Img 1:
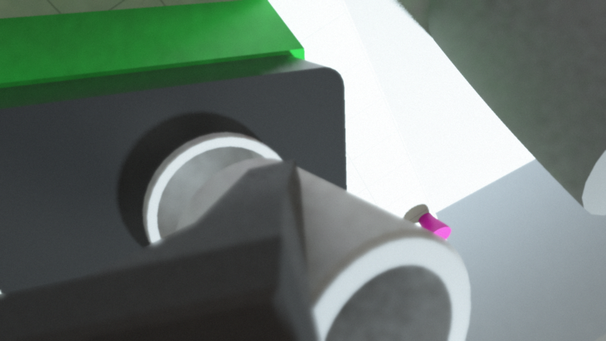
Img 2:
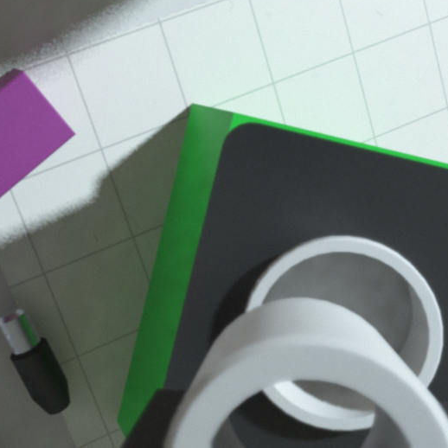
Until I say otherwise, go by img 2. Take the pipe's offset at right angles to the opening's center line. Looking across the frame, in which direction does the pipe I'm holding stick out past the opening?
To the left.
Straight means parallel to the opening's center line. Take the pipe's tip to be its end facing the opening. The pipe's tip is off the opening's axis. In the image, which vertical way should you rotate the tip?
Up
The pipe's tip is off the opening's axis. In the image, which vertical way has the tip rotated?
Down
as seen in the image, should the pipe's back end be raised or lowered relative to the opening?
it should be lowered.
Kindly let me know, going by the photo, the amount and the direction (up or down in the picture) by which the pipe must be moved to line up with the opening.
Up, 3 mm
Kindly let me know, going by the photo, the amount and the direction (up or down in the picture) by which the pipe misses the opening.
Down, 3 mm
